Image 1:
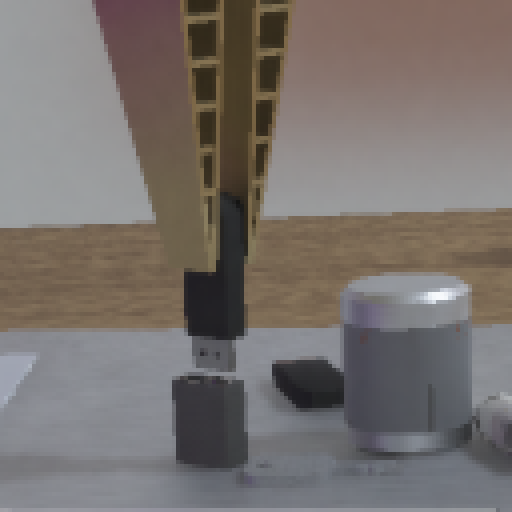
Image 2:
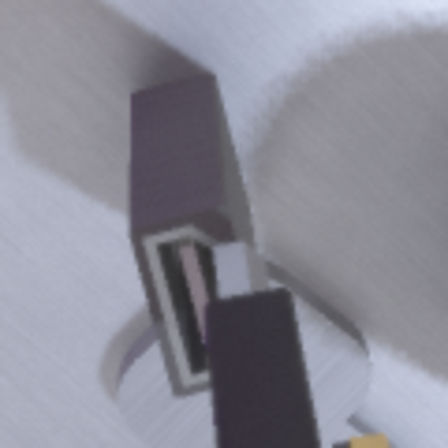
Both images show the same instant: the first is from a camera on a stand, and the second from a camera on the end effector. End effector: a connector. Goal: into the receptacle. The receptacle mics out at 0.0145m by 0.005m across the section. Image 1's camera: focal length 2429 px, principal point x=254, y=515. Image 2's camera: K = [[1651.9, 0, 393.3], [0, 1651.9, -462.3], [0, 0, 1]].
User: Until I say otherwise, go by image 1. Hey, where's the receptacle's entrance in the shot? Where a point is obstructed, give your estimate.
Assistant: x=207, y=380

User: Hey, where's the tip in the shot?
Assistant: x=216, y=368

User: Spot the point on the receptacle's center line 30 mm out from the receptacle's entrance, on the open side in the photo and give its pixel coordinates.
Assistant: x=202, y=270

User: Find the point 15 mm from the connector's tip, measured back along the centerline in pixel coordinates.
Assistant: x=214, y=313

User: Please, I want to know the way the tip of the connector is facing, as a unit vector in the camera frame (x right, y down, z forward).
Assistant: [0.03, 0.97, 0.24]

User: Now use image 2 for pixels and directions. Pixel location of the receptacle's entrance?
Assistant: x=200, y=303

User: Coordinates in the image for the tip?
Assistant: x=244, y=308

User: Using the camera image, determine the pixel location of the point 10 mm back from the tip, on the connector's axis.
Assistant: x=255, y=384

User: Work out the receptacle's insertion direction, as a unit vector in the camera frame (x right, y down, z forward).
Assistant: [-0.15, -0.22, 0.96]

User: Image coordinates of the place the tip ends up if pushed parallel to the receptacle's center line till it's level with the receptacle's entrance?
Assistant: x=242, y=291

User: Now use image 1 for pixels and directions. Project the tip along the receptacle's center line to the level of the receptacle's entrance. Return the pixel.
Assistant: x=217, y=377

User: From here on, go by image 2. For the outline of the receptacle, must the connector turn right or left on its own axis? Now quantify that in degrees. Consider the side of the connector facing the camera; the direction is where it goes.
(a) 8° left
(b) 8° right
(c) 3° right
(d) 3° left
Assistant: a

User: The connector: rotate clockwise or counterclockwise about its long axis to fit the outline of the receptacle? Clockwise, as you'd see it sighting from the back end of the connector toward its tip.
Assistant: counterclockwise

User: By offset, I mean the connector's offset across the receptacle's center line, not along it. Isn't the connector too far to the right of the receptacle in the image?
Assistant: Yes

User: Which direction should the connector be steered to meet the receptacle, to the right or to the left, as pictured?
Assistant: It should be steered to the left.

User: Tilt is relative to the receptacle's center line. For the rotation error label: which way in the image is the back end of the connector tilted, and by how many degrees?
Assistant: Right, 2°

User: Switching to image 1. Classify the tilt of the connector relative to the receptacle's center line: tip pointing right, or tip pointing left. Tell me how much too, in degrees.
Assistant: 1° left
